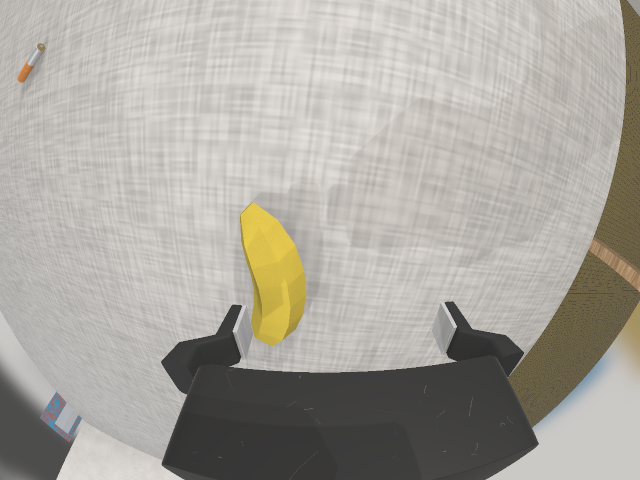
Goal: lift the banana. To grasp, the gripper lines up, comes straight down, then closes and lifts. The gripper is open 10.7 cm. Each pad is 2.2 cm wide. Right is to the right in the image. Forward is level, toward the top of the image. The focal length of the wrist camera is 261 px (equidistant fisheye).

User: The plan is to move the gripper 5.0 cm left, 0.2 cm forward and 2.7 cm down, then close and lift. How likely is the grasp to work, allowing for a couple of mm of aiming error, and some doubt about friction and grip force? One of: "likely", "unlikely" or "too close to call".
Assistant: likely
